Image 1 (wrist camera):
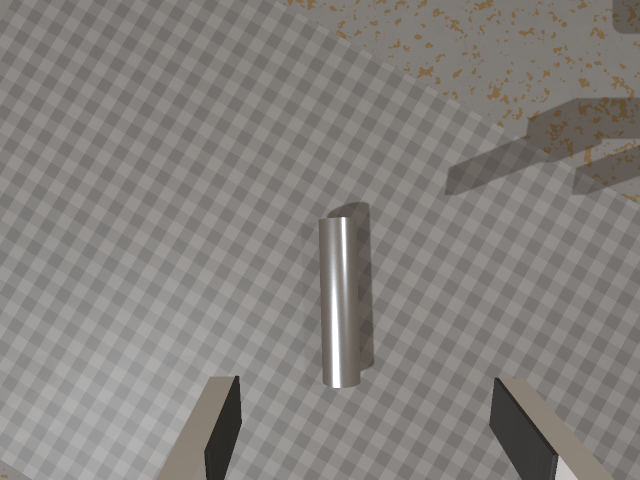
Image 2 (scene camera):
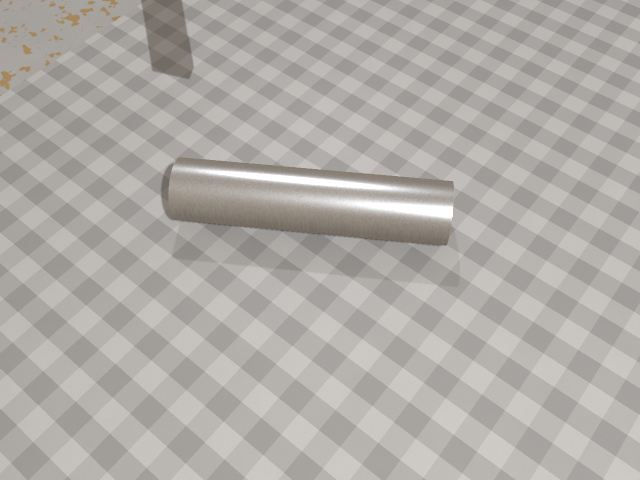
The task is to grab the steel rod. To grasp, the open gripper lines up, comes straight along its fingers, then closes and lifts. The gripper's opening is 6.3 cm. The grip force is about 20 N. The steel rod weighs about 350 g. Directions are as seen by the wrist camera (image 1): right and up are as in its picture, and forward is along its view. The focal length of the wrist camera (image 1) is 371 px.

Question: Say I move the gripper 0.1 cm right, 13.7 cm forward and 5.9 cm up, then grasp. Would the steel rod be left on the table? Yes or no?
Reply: Yes

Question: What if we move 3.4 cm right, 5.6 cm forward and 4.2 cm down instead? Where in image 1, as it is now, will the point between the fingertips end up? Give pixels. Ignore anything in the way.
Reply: [434, 443]

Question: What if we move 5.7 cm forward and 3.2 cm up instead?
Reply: [348, 260]
